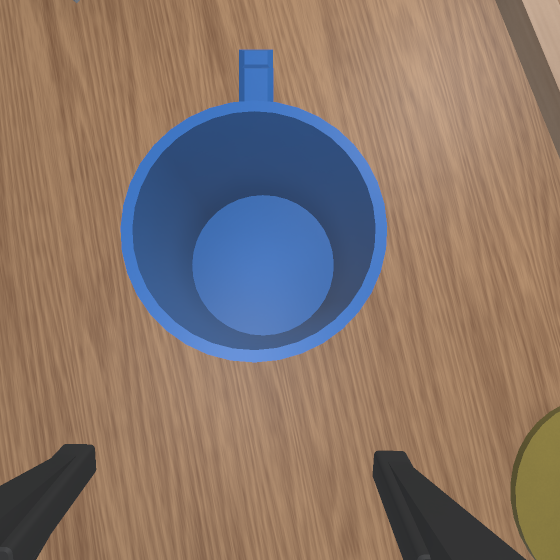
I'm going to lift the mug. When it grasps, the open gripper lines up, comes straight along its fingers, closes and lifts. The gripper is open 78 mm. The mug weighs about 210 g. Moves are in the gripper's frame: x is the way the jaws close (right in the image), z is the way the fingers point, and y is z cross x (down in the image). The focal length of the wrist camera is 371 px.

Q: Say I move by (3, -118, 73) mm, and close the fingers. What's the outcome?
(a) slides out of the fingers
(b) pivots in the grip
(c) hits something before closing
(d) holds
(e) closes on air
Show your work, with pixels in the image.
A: Open fingertips: (170, 93) and (354, 99)
Their height above the table: 44 mm
Way in: clear.
The fingers overlap it by 30 mm from their tips.
Width at the pads: 11 mm
Once gripped, the pads press on it head-on.
Weight: about 210 g
Center of mass: (260, 240)
The pads can hold that.
Answer: d

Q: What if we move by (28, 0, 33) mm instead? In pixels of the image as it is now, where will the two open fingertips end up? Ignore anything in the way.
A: (215, 402) and (424, 407)

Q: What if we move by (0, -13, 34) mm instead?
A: (139, 366) and (351, 371)
